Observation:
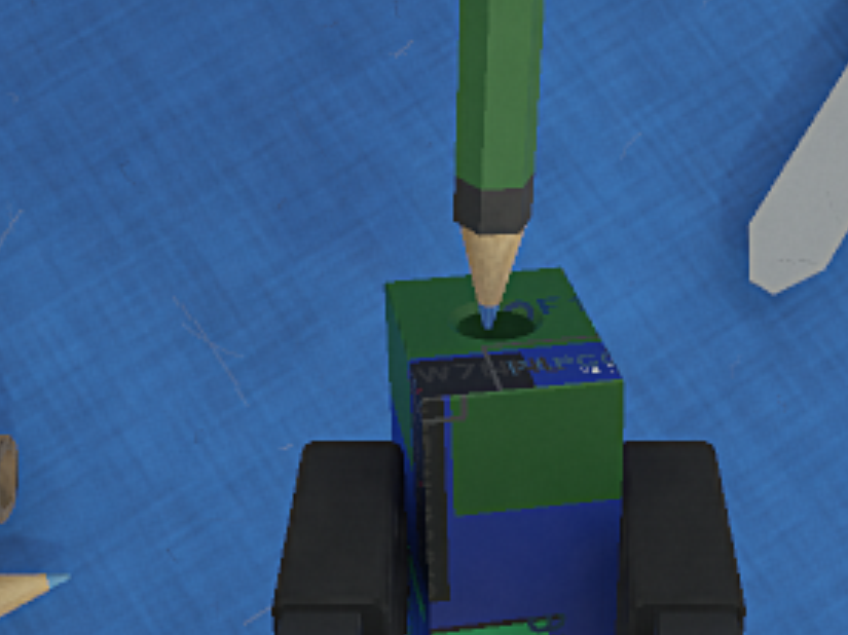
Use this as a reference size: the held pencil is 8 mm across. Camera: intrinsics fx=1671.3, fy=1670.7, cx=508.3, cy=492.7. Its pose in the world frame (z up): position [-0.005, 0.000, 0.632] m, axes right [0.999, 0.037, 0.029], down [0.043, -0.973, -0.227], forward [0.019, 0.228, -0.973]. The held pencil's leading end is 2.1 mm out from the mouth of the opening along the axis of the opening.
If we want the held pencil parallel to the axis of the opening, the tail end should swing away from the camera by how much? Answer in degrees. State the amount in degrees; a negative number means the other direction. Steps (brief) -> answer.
If it were straight, the held pencil would be seen about 65° from end-on
It's seen about 60° from end-on
Its tail end leans 65 - 60 = 5° nearer to the camera, so its leading end points further from the camera
Answer: 5

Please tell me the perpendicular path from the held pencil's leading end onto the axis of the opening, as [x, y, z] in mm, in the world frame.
[0.7, 4.4, -4.4]

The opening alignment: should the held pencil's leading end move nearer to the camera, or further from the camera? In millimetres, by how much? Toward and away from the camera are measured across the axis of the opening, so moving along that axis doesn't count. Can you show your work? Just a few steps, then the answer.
Leading end at (487, 327), opening at (495, 319)
Gap along the axis ≈ 2.1 mm
Pushed straight in, it lands at (488, 344)
Its miss has a component of 25.2 px nearer to the camera
Scale that way ≈ 4.08 px/mm
Offset = 25.2 / 4.08 = 6.2 mm
Answer: Further, 6.2 mm

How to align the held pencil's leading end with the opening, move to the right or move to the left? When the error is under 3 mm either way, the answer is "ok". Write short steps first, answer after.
Leading end at (487, 327), opening at (495, 319)
Gap along the axis ≈ 2.1 mm
Pushed straight in, it lands at (488, 344)
Its miss has a component of 7.9 px to the left
Scale that way ≈ 9.44 px/mm
Offset = 7.9 / 9.44 = 0.8 mm
Answer: ok

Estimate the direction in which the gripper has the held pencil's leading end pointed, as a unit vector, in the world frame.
[0.00, -0.66, -0.75]

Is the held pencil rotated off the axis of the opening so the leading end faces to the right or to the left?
Left
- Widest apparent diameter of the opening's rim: 79 px
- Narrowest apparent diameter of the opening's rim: 33 px
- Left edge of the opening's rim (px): (456, 320)
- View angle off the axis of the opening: 65°
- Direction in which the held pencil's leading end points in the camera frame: [-0.05, 0.82, 0.58]
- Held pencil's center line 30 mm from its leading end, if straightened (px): (482, 38)
